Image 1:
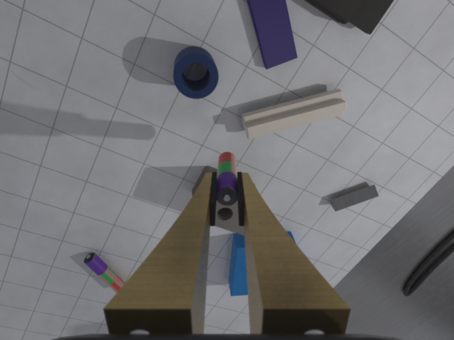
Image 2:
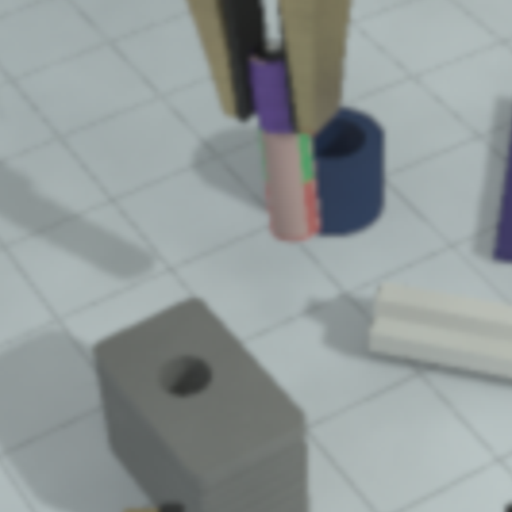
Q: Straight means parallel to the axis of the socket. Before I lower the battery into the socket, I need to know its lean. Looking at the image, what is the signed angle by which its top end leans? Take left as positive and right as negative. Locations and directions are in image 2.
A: 3.0°

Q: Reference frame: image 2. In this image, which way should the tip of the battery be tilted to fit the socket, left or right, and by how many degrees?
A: Left, 3.0 degrees

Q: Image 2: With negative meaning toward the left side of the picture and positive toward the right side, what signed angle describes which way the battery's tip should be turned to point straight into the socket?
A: -3.0°

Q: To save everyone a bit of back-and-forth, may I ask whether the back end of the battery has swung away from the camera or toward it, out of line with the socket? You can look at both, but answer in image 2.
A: Away

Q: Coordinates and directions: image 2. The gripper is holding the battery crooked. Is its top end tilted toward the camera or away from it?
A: away

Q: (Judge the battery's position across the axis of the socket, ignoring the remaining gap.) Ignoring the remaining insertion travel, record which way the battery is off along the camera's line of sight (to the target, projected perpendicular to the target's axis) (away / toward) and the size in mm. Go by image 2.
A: Away, 36.8 mm

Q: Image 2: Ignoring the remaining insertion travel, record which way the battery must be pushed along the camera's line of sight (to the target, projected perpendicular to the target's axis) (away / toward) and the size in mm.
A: Toward, 36.8 mm

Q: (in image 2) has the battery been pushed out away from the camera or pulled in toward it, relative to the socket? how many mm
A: pushed out away from the camera, 36.8 mm

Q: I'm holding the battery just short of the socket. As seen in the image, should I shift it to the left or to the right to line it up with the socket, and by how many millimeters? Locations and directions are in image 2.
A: To the left, 25.0 mm

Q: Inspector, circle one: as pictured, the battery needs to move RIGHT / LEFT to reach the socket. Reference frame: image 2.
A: Left

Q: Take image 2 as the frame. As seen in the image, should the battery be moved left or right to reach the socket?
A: Left
